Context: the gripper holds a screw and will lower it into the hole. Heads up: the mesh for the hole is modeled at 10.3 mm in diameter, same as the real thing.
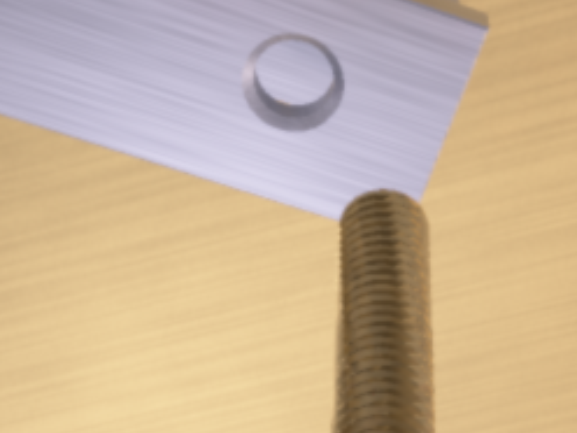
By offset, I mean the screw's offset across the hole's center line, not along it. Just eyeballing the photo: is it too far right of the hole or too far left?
It's too far right.
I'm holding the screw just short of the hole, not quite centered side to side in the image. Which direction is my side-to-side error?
Rightward.
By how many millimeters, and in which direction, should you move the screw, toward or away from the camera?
1 mm toward the camera
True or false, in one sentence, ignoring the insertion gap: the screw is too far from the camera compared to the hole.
True, it is too far from the camera.
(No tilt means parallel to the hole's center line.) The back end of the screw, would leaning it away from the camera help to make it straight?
No
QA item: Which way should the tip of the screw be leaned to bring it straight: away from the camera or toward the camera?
The tip should be leaned 8.9° away from the camera.
